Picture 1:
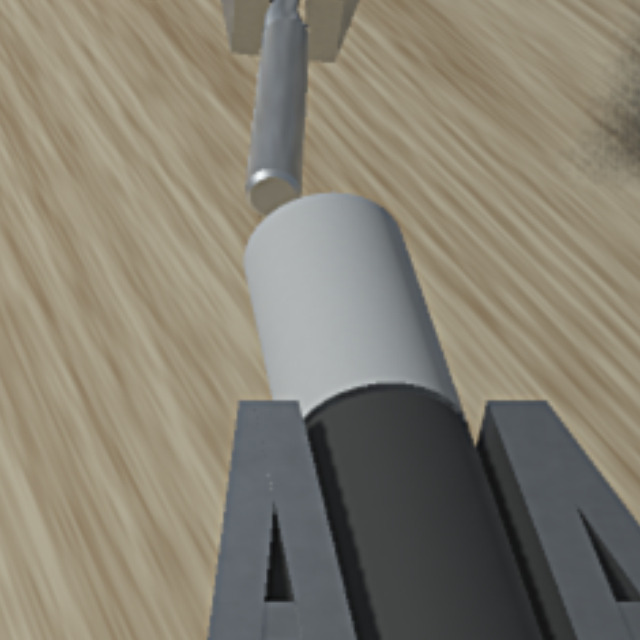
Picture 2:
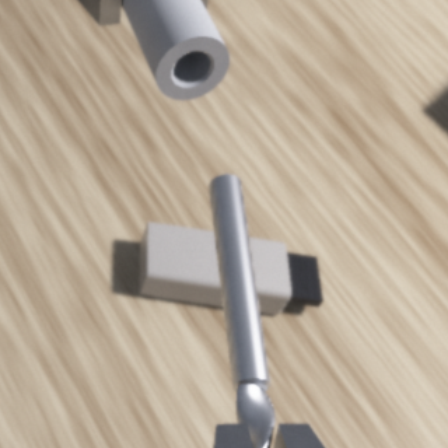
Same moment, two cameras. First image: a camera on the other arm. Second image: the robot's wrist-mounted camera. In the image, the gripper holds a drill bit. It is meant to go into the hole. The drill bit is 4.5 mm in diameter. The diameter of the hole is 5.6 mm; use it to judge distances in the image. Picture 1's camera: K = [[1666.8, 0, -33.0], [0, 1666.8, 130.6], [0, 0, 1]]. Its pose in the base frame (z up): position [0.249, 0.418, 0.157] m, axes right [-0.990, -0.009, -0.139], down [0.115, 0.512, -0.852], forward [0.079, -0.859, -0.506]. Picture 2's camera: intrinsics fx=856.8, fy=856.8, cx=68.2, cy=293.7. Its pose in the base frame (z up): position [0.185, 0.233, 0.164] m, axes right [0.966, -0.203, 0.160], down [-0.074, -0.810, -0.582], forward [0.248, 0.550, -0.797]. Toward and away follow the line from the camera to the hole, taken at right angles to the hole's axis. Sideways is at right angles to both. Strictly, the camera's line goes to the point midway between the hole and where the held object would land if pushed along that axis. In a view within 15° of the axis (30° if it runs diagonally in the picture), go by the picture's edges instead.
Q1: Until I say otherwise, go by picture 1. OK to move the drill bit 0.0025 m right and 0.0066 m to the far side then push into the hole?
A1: No. That move goes the wrong way. Tilt the drill bit's back end 8.8° left and 10.4° to the near side, pivoting on its leading end. Shift the drill bit 0.0025 m right and 0.0066 m to the near side. Then guide it straight in.
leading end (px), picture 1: (272, 196)
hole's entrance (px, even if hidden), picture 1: (323, 256)
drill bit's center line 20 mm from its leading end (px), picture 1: (281, 89)
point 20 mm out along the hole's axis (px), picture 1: (279, 97)
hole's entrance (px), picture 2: (192, 69)
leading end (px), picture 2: (224, 182)
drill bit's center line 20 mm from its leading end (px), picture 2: (241, 306)
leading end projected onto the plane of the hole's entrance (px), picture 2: (189, 107)
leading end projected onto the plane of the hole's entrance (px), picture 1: (306, 332)
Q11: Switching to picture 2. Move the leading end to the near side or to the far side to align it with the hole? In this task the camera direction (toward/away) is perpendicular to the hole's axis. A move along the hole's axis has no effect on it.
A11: near side
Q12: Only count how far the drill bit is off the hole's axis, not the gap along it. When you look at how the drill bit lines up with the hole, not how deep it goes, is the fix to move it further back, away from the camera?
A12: No
